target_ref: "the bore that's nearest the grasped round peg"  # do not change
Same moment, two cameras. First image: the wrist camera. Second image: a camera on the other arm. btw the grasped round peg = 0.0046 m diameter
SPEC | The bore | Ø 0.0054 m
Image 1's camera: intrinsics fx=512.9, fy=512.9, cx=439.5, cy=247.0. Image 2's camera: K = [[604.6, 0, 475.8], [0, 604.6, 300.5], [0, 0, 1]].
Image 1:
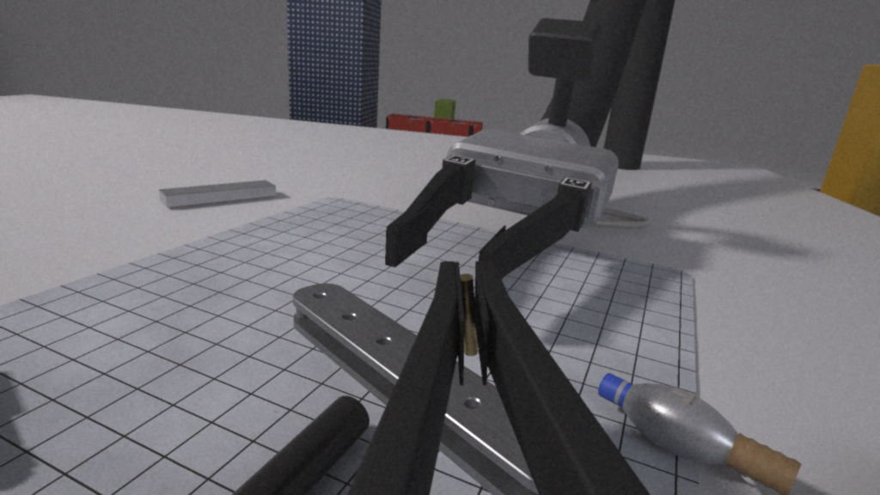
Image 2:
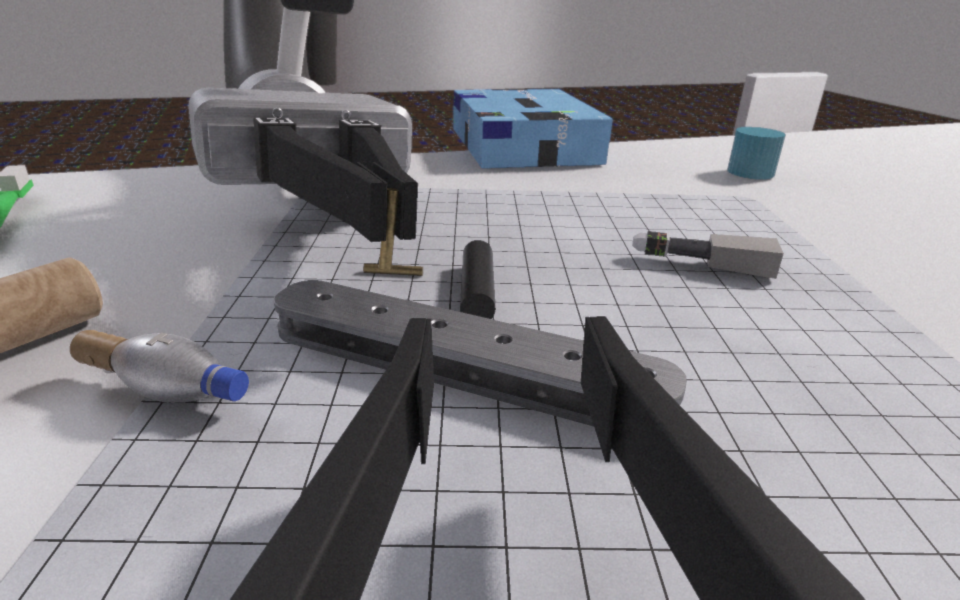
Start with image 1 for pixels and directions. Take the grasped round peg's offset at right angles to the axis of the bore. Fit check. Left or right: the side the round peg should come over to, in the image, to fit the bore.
Right

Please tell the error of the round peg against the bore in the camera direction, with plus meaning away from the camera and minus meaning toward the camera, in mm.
+2.2 mm

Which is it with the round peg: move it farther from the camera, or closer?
Move it closer to the camera, 2.2 mm.

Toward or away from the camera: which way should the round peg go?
Toward the camera

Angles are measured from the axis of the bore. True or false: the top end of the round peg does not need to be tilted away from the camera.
False

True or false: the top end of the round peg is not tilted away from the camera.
True

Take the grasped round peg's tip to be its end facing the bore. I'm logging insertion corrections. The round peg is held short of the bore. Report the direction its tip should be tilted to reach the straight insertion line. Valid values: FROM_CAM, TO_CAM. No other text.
TO_CAM

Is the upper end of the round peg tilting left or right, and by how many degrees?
Left, 9 degrees
